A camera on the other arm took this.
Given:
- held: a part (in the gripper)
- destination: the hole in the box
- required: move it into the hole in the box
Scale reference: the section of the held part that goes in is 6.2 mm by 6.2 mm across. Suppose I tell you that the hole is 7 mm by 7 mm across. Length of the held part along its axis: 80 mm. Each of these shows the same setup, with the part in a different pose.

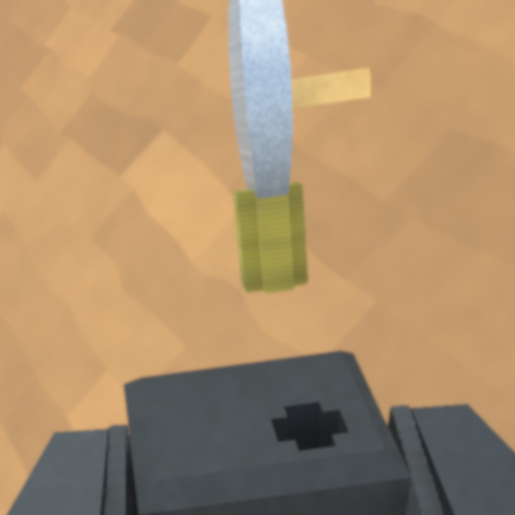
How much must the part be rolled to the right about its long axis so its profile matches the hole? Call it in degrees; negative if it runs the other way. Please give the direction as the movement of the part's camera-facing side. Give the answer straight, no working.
+1

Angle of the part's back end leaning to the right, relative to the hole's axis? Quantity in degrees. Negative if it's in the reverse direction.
-5

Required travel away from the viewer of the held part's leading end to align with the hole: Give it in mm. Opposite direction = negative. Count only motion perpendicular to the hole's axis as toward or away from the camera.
-9
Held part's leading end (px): x=274, y=285

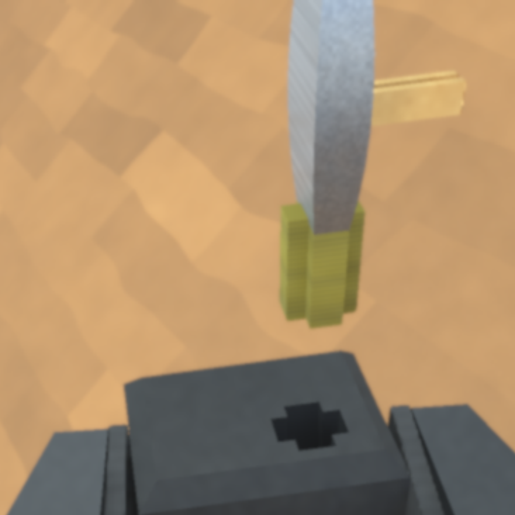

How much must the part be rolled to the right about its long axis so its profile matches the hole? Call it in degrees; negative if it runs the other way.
0

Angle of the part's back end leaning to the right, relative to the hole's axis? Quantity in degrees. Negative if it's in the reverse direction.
0

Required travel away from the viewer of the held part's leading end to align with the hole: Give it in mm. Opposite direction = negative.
0
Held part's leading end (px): x=317, y=308

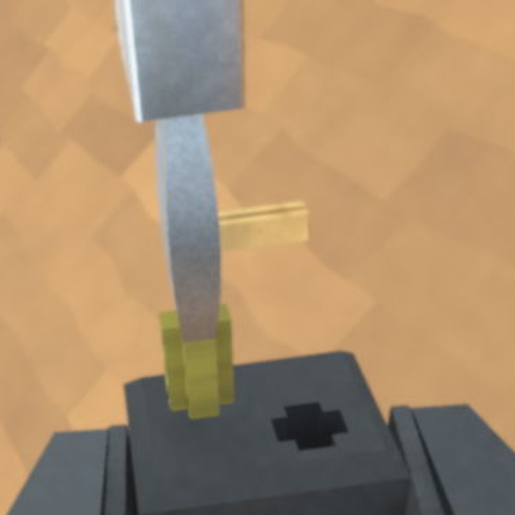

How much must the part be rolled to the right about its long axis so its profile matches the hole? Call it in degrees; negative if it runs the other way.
0

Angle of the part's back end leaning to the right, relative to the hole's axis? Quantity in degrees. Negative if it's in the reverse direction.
0
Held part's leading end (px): x=200, y=398

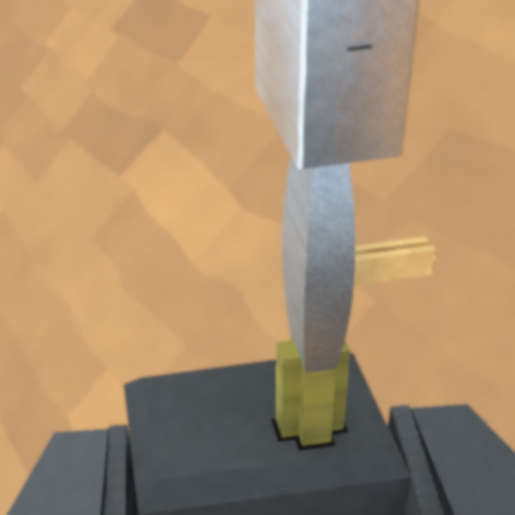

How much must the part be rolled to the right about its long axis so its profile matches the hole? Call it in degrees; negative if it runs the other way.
0

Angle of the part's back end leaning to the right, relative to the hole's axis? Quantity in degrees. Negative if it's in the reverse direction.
0

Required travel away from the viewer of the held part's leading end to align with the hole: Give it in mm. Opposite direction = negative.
0
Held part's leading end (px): x=309, y=424

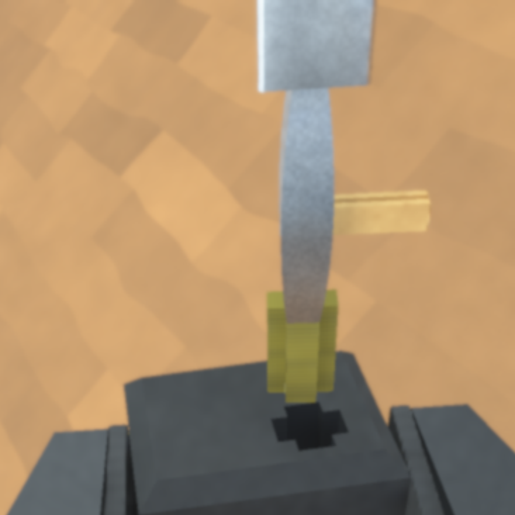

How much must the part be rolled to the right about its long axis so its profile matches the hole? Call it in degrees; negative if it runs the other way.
+11

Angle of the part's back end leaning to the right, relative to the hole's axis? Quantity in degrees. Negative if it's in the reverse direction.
0

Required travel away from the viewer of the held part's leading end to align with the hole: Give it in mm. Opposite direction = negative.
-1
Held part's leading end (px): x=299, y=383

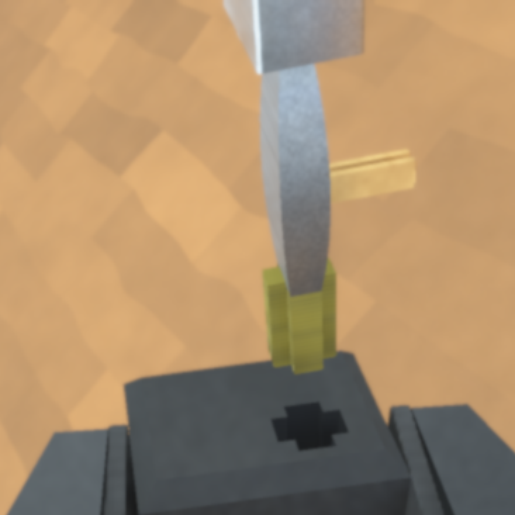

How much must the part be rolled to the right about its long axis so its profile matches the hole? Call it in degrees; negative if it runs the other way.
+1

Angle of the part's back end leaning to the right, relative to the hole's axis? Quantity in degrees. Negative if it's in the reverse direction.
-4

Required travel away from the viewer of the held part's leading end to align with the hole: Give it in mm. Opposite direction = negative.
-4
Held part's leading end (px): x=302, y=354

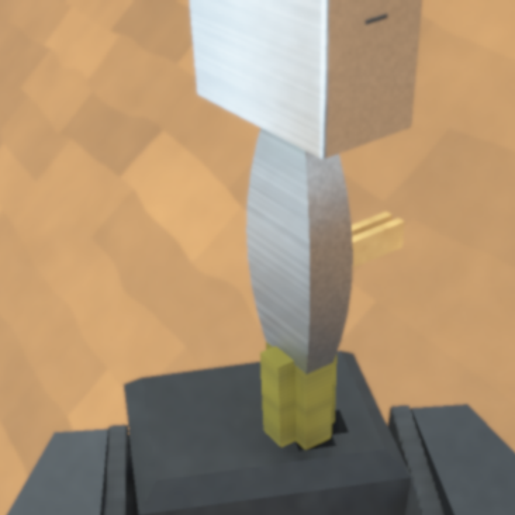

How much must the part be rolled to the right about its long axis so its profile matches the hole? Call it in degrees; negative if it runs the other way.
-22

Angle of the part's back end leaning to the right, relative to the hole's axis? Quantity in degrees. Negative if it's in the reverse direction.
-2

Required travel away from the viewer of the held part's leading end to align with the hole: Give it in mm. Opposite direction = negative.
+3
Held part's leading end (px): x=299, y=427
